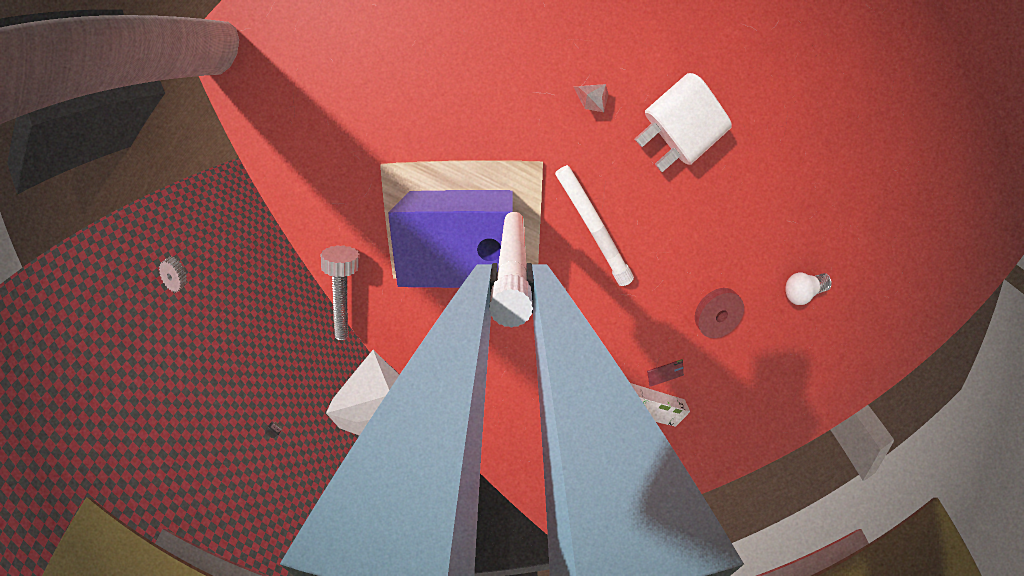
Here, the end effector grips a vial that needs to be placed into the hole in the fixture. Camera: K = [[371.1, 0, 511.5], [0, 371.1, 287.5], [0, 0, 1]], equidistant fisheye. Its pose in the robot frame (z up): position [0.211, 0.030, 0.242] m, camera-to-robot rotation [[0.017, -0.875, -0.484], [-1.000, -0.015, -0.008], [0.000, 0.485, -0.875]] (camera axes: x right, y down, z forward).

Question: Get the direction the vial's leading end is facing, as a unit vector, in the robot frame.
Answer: [-0.05, -0.02, -1.00]
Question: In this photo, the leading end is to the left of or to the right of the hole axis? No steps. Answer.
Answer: right
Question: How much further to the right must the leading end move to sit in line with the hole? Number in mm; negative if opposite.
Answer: -12
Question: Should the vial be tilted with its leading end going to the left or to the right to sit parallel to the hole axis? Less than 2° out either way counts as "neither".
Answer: neither
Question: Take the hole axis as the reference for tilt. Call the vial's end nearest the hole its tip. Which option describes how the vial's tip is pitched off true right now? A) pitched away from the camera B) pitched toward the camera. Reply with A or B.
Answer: A
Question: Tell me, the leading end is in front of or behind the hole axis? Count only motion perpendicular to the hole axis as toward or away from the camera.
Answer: in front
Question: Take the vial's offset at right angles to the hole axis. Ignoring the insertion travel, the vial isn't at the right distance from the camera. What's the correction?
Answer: Move it farther from the camera.
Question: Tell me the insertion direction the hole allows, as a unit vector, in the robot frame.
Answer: [0.00, 0.00, -1.00]
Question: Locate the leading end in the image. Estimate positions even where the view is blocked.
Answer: (514, 220)
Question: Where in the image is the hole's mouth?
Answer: (489, 249)
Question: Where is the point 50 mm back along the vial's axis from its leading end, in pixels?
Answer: (512, 253)
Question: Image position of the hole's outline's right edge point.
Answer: (501, 250)
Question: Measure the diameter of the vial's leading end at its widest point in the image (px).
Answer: 17 px
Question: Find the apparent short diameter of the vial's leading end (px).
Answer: 17 px
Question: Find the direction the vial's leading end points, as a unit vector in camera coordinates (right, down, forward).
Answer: [0.02, -0.44, 0.90]
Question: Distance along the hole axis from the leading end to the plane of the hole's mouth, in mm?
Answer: 2 mm
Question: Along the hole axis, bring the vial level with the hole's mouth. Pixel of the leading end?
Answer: (514, 219)
